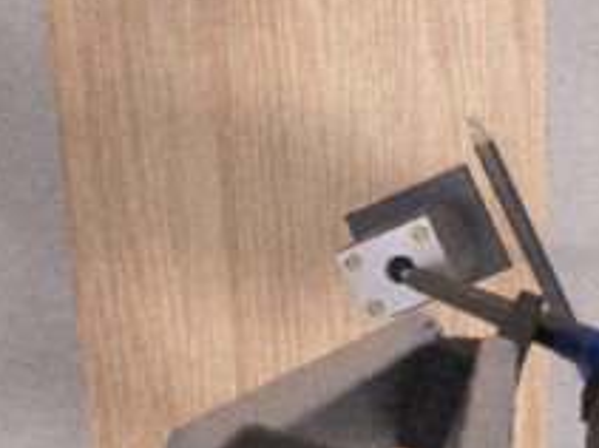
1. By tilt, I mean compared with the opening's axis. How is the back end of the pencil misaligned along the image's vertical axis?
Tilted up
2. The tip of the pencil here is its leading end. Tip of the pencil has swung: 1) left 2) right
1
